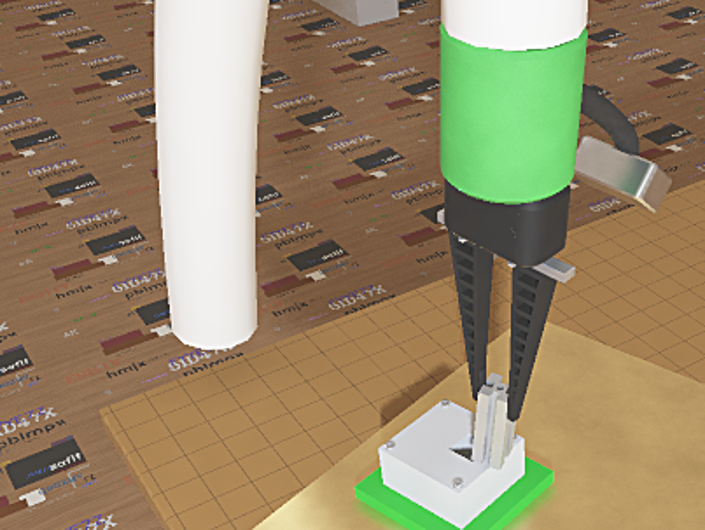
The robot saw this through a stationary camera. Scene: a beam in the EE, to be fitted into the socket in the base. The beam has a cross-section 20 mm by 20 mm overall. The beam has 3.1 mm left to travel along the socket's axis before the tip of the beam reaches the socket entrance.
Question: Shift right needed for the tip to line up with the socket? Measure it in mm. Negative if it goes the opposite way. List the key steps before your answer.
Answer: Tip at (491, 455), socket at (470, 447)
Gap along the axis ≈ 3.1 mm
Pushed straight in, it lands at (492, 458)
Its miss has a component of 20.7 px right
Scale that way ≈ 1.53 px/mm
Offset = 20.7 / 1.53 = 13.5 mm
Answer: -13.5
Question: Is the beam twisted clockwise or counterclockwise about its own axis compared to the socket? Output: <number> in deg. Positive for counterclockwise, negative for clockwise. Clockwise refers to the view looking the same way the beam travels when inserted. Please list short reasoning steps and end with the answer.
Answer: Across its tip, its midline runs from (477, 449) to (505, 460)
Matched to the socket, that would run from (480, 447) to (503, 463)
So it's rolled about 16° counterclockwise
Answer: +16
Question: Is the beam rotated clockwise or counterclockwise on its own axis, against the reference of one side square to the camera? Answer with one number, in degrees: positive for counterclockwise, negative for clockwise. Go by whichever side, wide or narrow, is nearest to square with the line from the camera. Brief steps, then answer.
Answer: Across its tip, its midline runs from (477, 449) to (505, 460)
Square to the camera, that would run from (476, 453) to (507, 456)
So it's rolled about 19° clockwise
Answer: -19
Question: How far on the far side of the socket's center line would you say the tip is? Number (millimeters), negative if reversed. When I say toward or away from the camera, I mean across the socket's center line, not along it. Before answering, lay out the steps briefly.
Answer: Tip at (491, 455), socket at (470, 447)
Gap along the axis ≈ 3.1 mm
Pushed straight in, it lands at (492, 458)
Its miss has a component of 12.9 px closer to the camera
Scale that way ≈ 1.02 px/mm
Offset = 12.9 / 1.02 = 12.6 mm
Answer: -12.6
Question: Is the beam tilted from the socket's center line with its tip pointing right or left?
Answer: left
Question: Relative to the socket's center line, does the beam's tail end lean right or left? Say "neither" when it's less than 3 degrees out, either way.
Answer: right
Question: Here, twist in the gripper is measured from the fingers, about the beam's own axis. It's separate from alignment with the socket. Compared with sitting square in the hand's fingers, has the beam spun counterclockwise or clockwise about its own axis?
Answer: counterclockwise
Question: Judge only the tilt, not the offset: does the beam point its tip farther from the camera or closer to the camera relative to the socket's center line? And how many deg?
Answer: farther, 7 degrees
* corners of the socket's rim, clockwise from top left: (448, 449), (468, 432), (492, 445), (472, 461)
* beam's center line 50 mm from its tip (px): (498, 400)
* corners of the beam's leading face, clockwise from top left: (484, 439), (512, 450), (499, 470), (471, 459)
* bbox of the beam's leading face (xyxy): [471, 439, 512, 470]
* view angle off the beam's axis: 42 degrees
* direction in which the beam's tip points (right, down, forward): [-0.10, 0.71, 0.69]
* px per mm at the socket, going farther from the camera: 1.0
